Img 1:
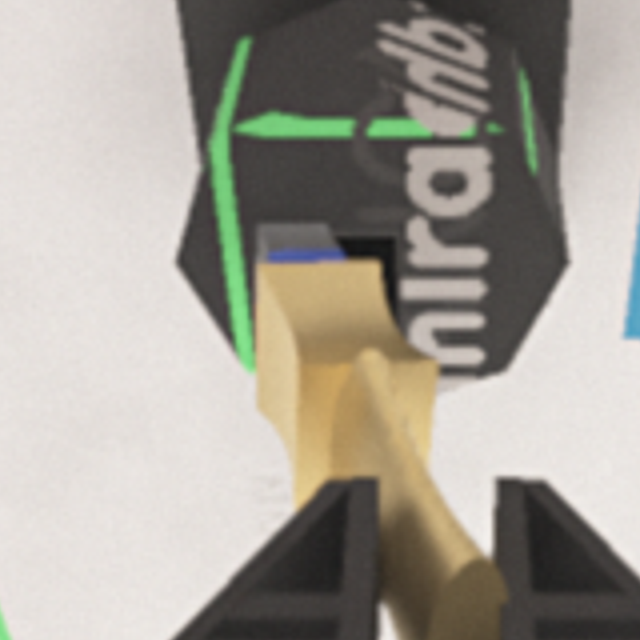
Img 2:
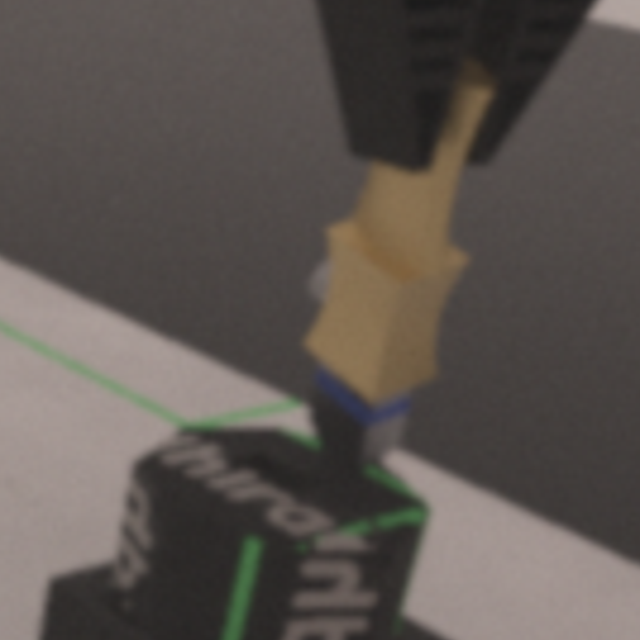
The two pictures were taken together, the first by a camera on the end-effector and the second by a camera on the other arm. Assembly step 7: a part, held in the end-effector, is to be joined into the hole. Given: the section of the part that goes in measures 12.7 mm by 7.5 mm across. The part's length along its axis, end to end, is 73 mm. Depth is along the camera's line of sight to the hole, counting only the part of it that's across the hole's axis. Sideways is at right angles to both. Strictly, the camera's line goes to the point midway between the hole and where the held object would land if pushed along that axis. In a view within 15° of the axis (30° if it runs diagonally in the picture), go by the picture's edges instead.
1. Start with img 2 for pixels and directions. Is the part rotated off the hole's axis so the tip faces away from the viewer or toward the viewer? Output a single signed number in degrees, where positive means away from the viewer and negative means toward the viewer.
19
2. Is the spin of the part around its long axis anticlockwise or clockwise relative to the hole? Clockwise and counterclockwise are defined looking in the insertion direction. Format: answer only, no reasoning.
Clockwise
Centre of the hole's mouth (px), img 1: (362, 287)
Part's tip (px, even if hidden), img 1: (281, 258)
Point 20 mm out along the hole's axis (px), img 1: (354, 395)
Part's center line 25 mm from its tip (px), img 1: (323, 353)
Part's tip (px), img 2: (345, 459)
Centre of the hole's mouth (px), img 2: (274, 469)
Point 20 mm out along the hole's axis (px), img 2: (300, 358)
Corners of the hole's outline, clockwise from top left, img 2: (226, 458), (262, 449), (324, 482), (288, 491)
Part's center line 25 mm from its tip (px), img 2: (373, 341)
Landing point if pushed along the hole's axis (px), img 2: (341, 475)
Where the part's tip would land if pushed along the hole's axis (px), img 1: (283, 244)
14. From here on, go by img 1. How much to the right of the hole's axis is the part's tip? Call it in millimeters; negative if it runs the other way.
-9.8
